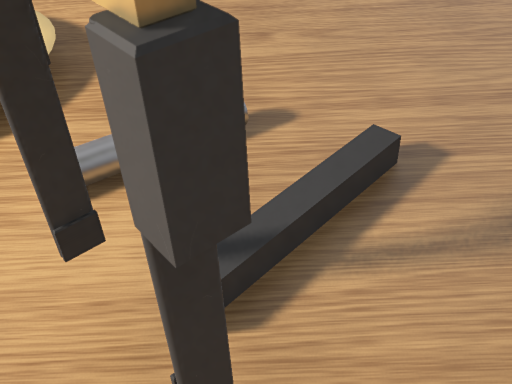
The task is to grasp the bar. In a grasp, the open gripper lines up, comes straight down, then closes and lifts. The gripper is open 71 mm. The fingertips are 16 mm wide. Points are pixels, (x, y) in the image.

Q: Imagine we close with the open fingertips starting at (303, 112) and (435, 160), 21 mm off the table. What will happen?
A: The fingers miss it, and close on air.
